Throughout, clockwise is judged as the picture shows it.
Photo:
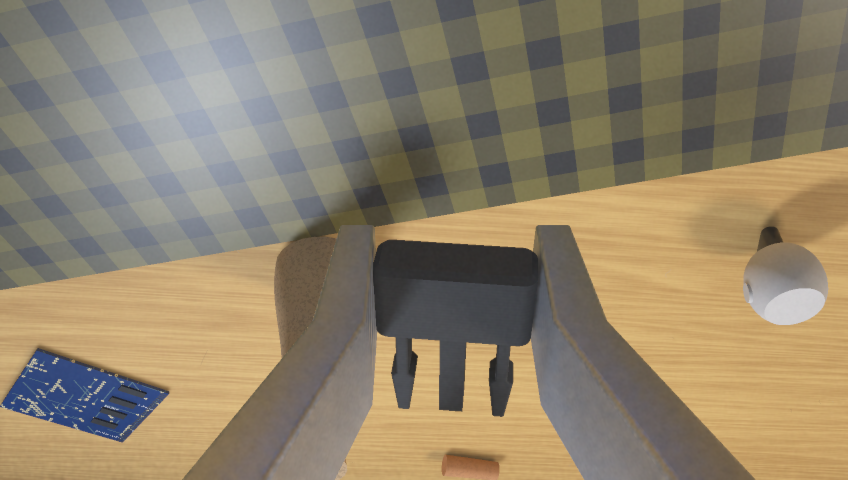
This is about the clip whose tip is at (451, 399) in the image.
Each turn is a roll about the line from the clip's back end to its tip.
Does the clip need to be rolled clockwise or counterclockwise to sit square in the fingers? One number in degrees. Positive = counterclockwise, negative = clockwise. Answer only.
6
